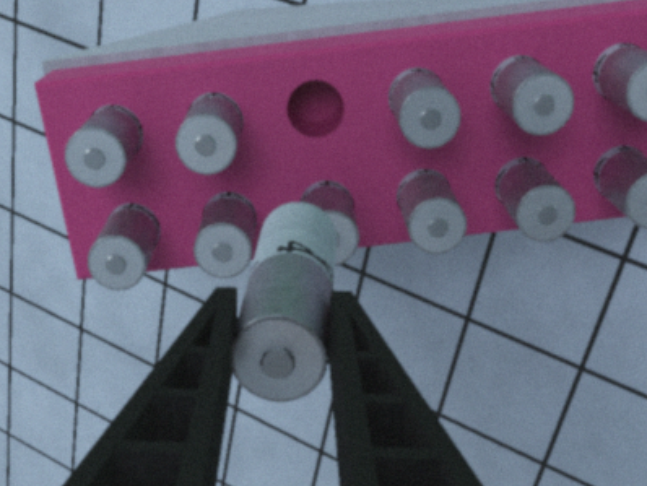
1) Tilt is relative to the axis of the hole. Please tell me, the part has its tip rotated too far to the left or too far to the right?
Too far to the right.
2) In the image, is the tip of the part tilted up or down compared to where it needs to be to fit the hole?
up
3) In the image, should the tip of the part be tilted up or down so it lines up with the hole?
down
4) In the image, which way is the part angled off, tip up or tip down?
Tip up
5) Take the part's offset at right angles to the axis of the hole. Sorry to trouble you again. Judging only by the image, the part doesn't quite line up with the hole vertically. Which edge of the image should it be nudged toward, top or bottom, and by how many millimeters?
Top, 9.1 mm
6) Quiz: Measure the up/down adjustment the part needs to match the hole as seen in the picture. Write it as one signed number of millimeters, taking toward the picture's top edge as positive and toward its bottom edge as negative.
+9.1 mm
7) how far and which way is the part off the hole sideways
4.6 mm left
